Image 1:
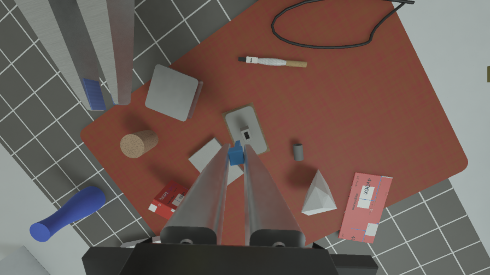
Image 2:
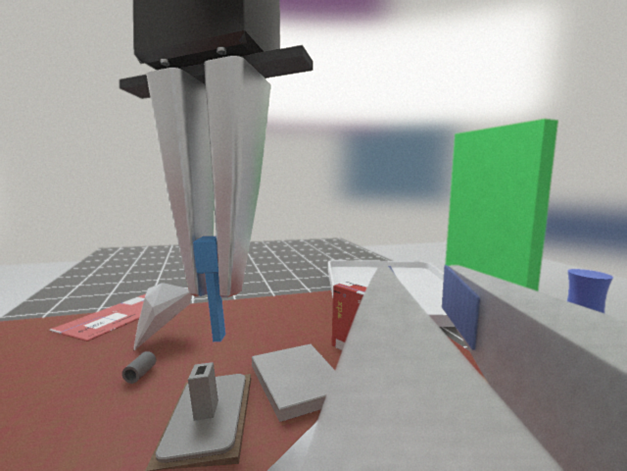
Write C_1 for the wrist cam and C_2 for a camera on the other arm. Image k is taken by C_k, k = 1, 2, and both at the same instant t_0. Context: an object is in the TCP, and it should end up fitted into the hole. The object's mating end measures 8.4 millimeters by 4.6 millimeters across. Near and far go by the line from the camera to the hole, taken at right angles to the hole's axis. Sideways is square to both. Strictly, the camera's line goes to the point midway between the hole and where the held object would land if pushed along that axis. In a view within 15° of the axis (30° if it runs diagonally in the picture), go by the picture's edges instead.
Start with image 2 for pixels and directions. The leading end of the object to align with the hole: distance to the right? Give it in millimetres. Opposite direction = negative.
-11.8
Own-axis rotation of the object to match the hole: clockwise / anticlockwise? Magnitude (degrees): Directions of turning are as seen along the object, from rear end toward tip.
Unclear from this view: somewhere between 8° clockwise and 22° anticlockwise. I'd look again from closer, or from another side.
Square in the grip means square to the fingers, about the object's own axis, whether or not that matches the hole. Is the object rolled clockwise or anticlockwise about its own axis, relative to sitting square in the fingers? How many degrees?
Hard to tell from this view: somewhere between 3° anticlockwise and 33° anticlockwise. I'd look again from closer, or from another side.
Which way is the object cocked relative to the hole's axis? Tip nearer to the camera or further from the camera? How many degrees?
2° further
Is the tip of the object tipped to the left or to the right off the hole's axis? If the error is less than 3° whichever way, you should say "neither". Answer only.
neither
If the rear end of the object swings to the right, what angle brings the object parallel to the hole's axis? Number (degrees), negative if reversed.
-1
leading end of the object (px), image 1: x=238, y=144
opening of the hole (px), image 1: x=246, y=135
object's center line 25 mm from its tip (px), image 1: x=237, y=149
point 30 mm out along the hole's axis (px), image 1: x=247, y=140
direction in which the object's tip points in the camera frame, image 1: [0.02, -0.14, 0.99]
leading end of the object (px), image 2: x=219, y=338
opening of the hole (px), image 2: x=201, y=370
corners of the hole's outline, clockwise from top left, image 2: x=198, y=366, x=207, y=365, x=203, y=374, x=194, y=375
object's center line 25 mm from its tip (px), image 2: x=214, y=296
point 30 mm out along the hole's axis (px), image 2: x=194, y=319
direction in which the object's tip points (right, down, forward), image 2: [0.05, 0.98, 0.19]
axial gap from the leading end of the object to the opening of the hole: 16.2 mm
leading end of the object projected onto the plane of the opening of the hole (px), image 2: x=222, y=364
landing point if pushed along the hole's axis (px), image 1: x=238, y=141
